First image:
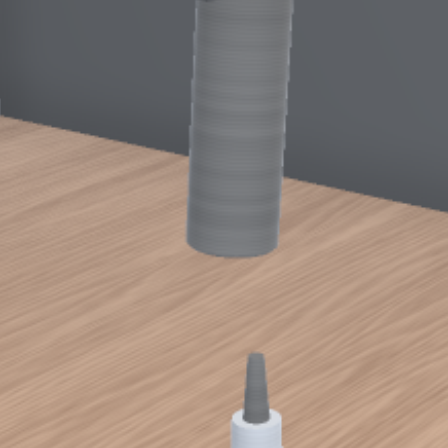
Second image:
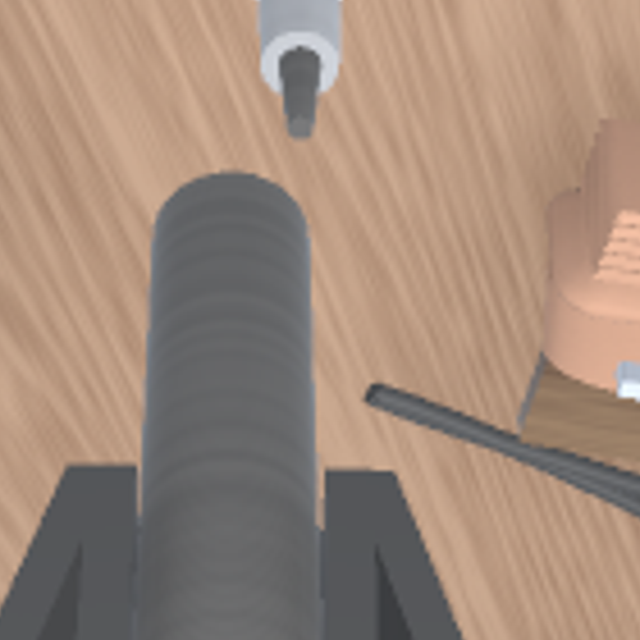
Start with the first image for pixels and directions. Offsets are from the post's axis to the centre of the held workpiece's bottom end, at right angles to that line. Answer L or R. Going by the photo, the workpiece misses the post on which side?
L

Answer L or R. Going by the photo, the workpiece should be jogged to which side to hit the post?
R

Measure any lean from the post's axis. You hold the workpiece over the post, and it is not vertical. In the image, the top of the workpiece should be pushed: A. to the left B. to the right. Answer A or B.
A

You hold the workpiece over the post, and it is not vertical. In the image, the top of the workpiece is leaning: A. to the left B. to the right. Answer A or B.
B

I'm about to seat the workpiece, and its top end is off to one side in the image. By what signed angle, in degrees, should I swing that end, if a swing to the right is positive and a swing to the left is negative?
-3°

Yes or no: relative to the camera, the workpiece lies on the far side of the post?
Yes

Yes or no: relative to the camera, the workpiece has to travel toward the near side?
Yes
